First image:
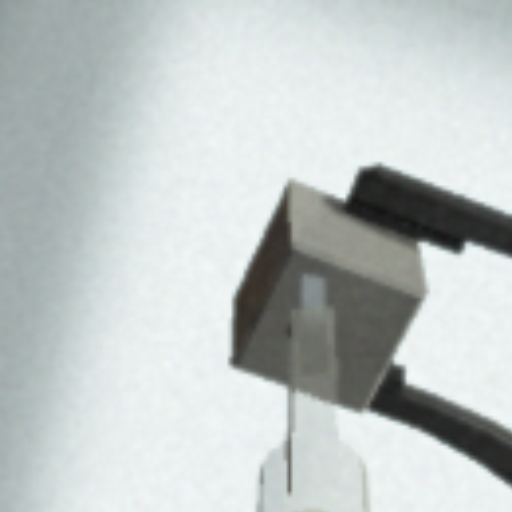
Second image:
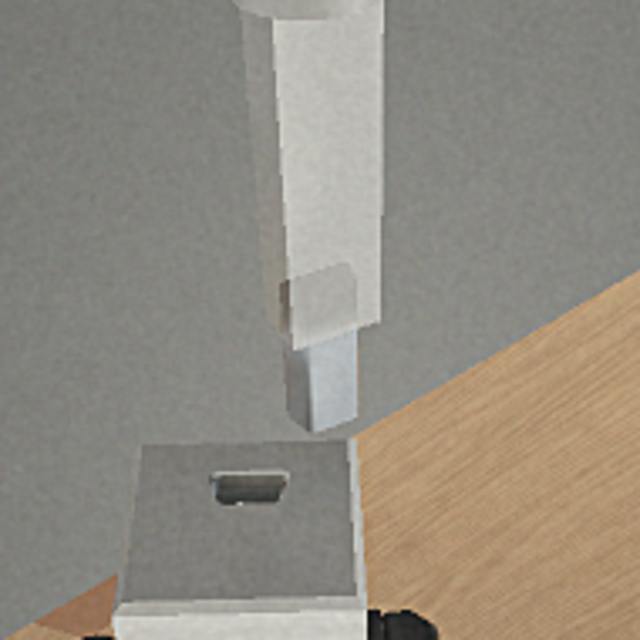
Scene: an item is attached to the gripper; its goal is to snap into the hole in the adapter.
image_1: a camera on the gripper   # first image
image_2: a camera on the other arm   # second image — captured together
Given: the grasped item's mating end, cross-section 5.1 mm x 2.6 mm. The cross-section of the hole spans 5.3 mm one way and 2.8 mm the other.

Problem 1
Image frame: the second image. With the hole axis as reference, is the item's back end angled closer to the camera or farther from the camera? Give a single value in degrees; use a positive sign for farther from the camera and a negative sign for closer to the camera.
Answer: 1

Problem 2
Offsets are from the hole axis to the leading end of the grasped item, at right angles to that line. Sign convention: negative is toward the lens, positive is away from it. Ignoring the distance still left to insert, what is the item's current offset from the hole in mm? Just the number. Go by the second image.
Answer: 1.6

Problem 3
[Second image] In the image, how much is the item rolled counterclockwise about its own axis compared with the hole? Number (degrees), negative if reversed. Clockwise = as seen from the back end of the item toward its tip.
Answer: 26

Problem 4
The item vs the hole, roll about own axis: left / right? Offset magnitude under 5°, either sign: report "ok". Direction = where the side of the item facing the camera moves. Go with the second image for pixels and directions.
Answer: Right
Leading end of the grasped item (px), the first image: (314, 295)
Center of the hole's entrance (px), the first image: (306, 321)
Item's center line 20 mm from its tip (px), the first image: (313, 405)
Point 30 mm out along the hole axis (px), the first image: (313, 493)
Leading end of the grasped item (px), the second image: (327, 415)
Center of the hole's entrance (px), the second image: (249, 487)
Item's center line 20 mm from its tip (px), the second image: (317, 164)
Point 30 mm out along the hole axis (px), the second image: (221, 113)
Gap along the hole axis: 0.0051 m
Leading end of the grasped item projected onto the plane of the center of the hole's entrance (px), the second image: (327, 467)
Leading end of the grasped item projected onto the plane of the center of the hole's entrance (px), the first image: (312, 271)

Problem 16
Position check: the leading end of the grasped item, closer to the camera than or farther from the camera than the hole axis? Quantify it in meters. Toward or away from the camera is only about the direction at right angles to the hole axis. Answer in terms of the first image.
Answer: 0.0058 m closer

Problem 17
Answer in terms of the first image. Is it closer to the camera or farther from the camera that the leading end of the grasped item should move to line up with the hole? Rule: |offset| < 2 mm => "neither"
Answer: Farther

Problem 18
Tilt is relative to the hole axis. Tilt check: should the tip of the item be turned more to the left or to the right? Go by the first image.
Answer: left

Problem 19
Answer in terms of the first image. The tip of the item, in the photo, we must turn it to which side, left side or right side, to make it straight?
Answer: left
